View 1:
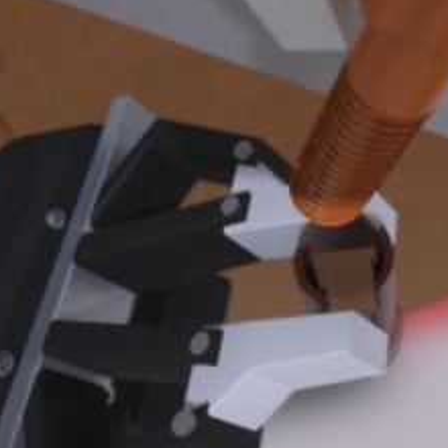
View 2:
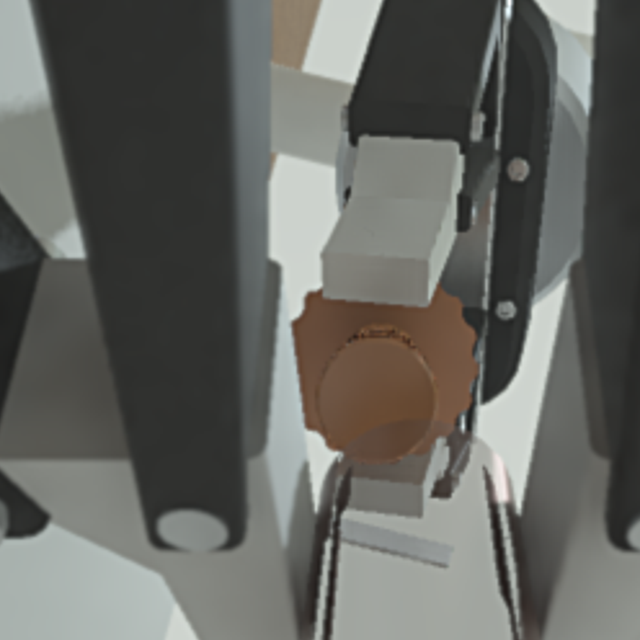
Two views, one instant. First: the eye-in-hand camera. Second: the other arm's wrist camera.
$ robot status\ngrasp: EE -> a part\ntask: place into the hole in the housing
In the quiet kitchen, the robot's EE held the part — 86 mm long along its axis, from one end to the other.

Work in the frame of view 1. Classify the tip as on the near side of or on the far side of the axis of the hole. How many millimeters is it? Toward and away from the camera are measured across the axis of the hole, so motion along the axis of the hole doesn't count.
Far side, 5 mm
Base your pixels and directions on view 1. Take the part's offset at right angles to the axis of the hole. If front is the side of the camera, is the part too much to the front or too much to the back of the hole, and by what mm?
Too much to the back, 5 mm.
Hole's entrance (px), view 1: (344, 256)
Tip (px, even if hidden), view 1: (328, 188)
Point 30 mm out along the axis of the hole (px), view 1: (332, 194)
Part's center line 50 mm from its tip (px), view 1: (416, 41)
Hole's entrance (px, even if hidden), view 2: (416, 509)
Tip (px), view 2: (377, 402)
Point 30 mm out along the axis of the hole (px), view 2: (413, 390)
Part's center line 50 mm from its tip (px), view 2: (379, 373)
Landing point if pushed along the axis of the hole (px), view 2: (372, 494)
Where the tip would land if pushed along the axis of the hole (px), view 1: (337, 235)
